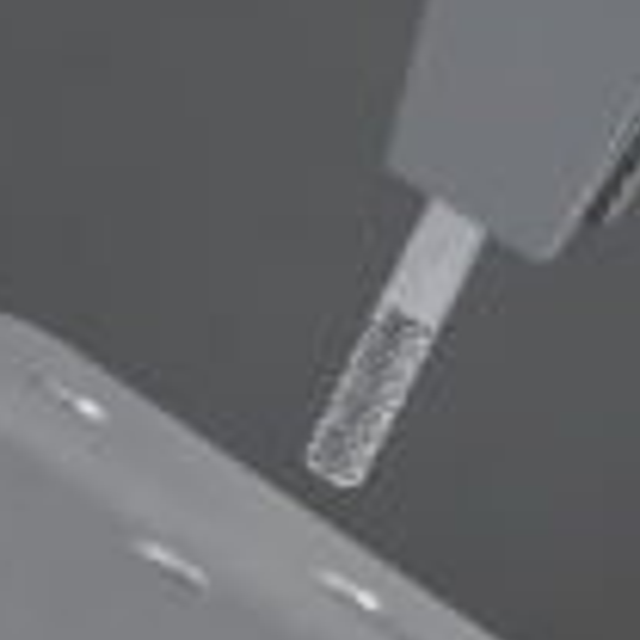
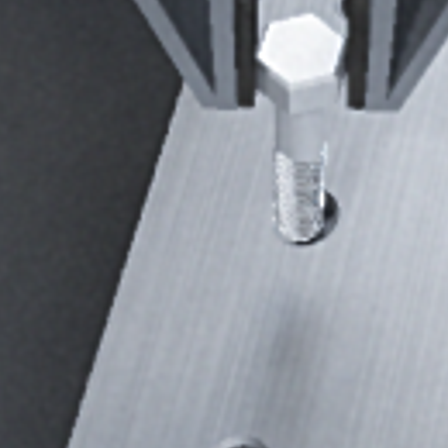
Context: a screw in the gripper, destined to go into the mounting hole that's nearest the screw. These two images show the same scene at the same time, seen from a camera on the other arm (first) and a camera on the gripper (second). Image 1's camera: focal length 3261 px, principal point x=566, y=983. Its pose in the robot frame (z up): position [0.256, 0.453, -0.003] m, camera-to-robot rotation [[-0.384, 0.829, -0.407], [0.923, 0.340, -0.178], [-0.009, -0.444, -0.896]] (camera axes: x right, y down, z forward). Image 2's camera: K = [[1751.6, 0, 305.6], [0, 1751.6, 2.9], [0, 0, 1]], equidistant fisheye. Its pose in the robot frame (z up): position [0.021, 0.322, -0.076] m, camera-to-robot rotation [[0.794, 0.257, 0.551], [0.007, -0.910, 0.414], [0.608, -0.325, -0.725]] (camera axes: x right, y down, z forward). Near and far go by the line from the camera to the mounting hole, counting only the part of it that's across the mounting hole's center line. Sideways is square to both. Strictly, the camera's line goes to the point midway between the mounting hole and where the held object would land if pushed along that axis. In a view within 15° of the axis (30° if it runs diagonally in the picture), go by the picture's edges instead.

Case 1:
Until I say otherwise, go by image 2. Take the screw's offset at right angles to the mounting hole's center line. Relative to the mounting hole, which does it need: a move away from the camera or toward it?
away

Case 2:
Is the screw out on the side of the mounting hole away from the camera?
No

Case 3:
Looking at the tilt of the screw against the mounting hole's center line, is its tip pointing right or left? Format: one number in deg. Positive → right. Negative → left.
-15

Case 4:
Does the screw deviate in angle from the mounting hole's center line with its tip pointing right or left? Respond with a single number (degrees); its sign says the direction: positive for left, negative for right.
15
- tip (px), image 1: x=332, y=468
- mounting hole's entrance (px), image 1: x=347, y=591
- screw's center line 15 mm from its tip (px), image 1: x=413, y=307
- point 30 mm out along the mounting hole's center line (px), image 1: x=536, y=257
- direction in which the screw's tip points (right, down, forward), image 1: [-0.44, 0.74, 0.50]
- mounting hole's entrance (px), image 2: x=305, y=217
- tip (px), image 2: x=298, y=222
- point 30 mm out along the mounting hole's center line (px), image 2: x=223, y=59
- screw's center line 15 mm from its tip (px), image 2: x=299, y=140
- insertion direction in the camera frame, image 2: [0.26, 0.60, 0.76]
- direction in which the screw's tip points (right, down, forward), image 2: [-0.01, 0.63, 0.78]
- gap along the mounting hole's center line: 7.9 mm
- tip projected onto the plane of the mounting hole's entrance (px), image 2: x=318, y=259
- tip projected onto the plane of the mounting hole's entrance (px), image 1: x=284, y=555
